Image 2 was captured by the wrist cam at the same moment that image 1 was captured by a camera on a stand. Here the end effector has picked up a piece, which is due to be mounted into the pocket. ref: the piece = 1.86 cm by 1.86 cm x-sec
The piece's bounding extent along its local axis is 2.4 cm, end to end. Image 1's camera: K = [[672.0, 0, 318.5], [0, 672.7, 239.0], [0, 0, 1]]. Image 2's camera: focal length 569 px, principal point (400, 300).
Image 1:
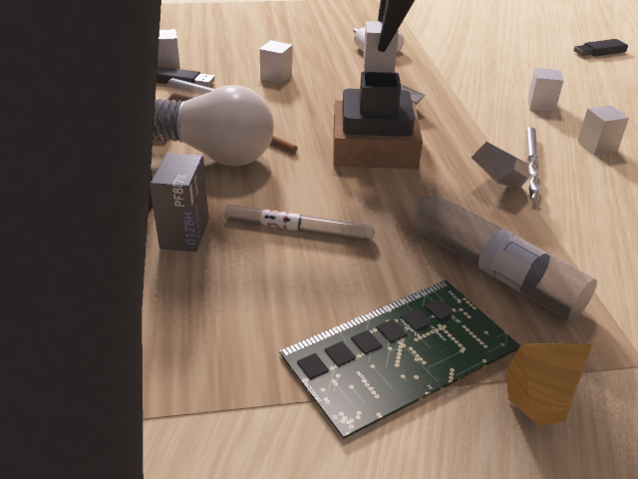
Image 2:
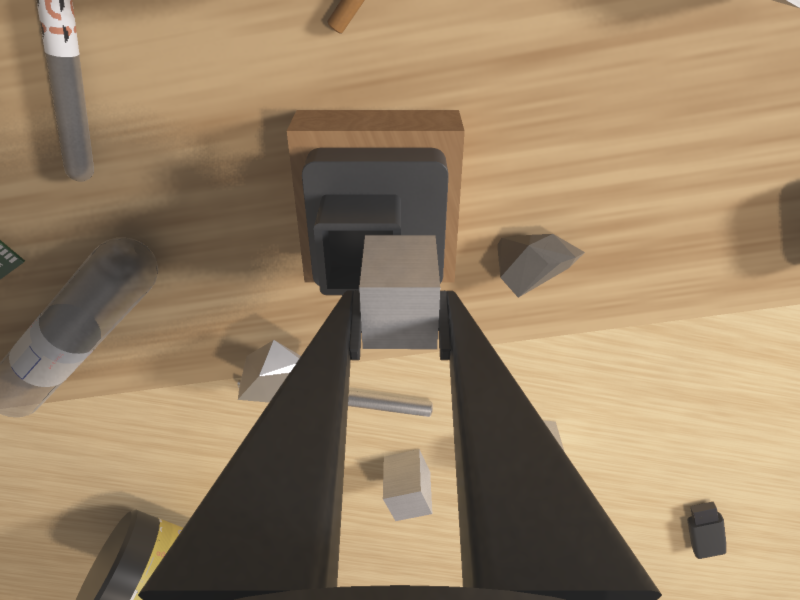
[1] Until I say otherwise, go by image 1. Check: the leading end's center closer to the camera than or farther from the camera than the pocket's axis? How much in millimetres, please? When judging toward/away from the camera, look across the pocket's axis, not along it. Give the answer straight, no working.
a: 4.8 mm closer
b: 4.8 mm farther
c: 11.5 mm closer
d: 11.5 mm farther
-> d
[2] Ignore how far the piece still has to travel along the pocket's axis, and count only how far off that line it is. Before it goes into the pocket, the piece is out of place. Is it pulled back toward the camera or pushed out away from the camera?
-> Pushed out
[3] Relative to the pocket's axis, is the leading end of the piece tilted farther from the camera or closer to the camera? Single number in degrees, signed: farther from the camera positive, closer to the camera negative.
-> 0.3
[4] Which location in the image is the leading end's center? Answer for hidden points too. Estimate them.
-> (378, 65)
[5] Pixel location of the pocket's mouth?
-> (380, 80)
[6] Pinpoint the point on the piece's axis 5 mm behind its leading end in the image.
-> (379, 58)
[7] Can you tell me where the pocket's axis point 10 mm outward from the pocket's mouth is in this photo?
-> (382, 64)
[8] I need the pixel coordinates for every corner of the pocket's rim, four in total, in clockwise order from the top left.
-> (364, 72), (395, 73), (397, 87), (365, 86)
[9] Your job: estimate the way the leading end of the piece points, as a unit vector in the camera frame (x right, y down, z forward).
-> [-0.03, 0.79, 0.61]
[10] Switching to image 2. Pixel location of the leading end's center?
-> (400, 265)
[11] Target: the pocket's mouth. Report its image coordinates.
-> (358, 260)
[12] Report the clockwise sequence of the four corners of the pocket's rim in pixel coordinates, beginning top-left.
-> (321, 230), (392, 230), (393, 289), (327, 289)
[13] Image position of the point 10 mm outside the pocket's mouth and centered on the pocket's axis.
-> (356, 280)
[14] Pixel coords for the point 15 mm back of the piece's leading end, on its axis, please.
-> (400, 296)
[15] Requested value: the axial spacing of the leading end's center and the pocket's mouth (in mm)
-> 4.0
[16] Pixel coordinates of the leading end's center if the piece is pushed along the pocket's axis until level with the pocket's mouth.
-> (400, 257)
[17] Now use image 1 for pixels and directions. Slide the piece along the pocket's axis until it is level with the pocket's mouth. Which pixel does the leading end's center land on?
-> (378, 72)
